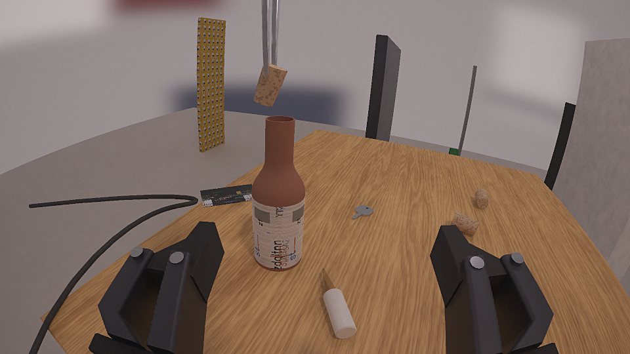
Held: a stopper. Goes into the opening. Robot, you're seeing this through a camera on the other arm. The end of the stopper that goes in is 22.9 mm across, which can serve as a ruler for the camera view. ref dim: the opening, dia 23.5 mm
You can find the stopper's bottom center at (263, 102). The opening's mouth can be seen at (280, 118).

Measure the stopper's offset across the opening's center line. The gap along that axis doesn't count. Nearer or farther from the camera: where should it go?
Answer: nearer
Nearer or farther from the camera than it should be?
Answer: farther
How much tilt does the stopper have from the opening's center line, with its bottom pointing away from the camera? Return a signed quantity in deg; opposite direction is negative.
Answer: 4
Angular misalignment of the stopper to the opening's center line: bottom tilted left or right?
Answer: left
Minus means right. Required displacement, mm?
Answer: -16.5 mm
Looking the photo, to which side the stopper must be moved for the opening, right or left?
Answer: Right
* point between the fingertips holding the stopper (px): (270, 75)
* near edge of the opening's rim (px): (280, 121)
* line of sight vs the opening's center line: 78 degrees
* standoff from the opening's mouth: 8.3 mm
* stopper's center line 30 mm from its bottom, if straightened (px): (264, 72)
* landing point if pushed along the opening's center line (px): (262, 110)
